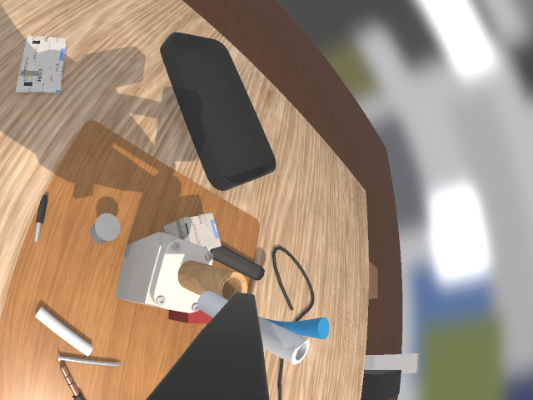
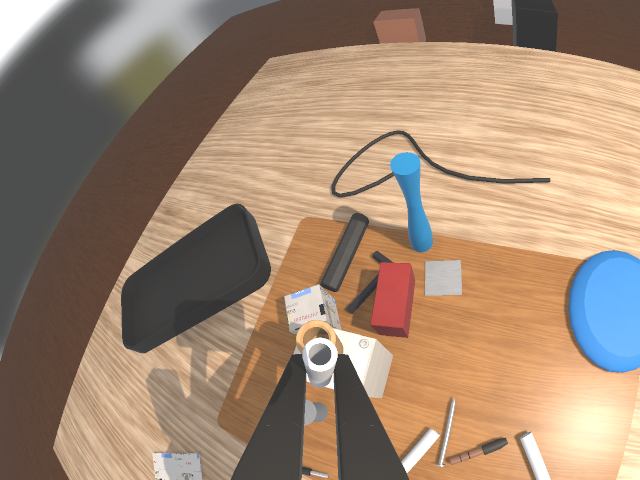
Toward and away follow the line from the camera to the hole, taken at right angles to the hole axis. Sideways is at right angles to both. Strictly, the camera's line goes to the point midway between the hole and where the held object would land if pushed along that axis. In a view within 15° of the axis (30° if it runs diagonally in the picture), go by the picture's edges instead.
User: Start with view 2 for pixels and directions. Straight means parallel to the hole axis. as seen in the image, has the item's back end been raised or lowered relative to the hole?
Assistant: it's been raised.
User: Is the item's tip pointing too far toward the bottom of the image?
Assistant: Yes
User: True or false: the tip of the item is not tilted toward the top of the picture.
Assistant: True
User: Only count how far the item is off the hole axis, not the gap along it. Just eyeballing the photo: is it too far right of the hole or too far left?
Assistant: It's too far right.
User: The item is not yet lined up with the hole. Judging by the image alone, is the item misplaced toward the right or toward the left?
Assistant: Toward the right
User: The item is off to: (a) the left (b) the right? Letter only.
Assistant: b
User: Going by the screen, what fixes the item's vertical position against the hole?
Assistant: Bring it higher
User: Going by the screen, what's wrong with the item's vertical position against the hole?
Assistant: It's low
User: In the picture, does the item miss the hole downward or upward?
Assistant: It misses downward in the picture.
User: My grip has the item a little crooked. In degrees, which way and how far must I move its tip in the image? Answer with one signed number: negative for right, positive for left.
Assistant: -9°
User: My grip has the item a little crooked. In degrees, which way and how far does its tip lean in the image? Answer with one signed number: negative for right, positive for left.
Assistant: 9°
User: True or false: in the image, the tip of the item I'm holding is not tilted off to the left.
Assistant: False
